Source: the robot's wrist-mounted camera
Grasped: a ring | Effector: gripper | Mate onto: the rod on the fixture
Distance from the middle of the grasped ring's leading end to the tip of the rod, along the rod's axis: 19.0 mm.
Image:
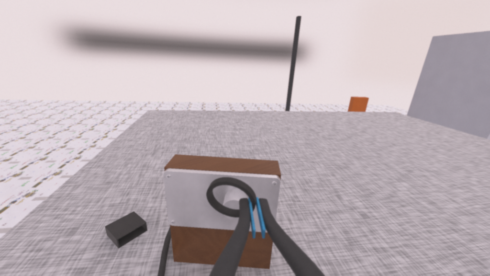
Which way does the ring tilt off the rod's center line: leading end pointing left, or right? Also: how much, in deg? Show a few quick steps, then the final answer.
Leading end at x=232, y=195
10 mm back along its center line: x=228, y=206
If it were straight, that would be at x=230, y=204
The difference has a component of 2.1 px left
At about 1.45 px/mm, that's 2.1 / 1.45 = 1.4 mm
Its rear end leans asin(1.4 / 10) = 8° that way, so its leading end points right
Final answer: Right, 8 degrees
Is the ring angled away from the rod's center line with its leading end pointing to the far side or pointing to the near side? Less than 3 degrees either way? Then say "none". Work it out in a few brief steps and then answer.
Leading end at x=232, y=195
10 mm back along its center line: x=228, y=206
If it were straight, that would be at x=230, y=204
The difference has a component of 2.7 px to the far side
At about 1.19 px/mm, that's 2.7 / 1.19 = 2.3 mm
Its rear end leans asin(2.3 / 10) = 13° that way, so its leading end points to the near side
Final answer: Near side
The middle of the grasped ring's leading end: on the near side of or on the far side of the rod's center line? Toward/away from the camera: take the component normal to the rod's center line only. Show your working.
Leading end at x=232, y=195, rod at x=234, y=210
Gap along the axis ≈ 19.0 mm
Pushed straight on, it lands at x=234, y=181
Its miss has a component of 28.6 px to the near side
Scale that way ≈ 0.99 px/mm
Offset = 28.6 / 0.99 = 28.9 mm
Final answer: Near side
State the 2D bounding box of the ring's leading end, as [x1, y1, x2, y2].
[208, 176, 256, 212]
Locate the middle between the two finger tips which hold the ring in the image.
x=253, y=200
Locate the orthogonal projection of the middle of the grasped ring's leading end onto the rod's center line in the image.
x=232, y=226
